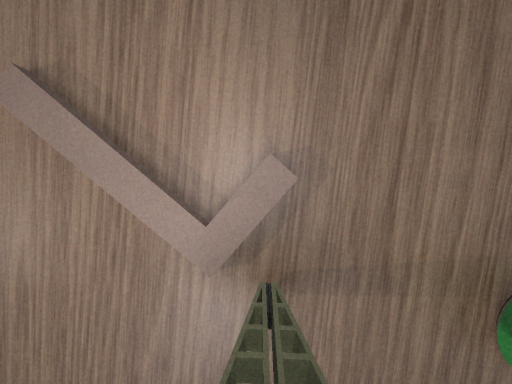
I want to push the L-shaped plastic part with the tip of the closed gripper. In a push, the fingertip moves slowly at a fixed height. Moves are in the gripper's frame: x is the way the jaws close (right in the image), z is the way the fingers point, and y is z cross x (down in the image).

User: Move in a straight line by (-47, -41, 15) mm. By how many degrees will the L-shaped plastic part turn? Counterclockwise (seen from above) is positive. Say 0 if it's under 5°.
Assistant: 0
